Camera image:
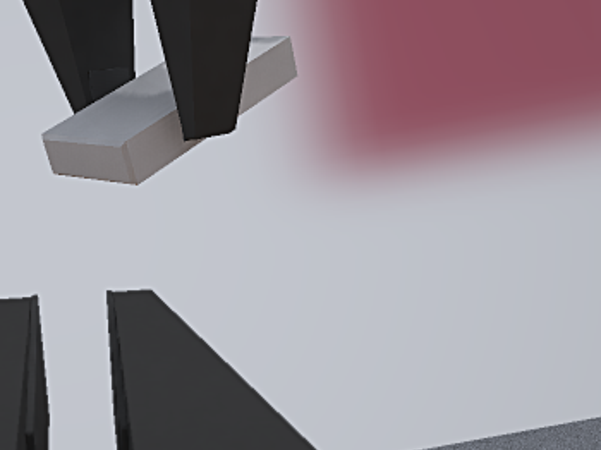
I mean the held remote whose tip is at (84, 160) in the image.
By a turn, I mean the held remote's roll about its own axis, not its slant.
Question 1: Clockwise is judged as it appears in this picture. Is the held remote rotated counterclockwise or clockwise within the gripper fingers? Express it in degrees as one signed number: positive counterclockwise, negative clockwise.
-9
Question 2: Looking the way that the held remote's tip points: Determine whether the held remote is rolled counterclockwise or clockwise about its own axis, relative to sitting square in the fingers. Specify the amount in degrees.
Counterclockwise, 9 degrees
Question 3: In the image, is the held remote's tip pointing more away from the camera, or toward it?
Toward
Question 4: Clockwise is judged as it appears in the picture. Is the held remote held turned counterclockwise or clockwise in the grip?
Clockwise
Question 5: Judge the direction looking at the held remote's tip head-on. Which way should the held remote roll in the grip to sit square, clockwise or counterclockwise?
Counterclockwise
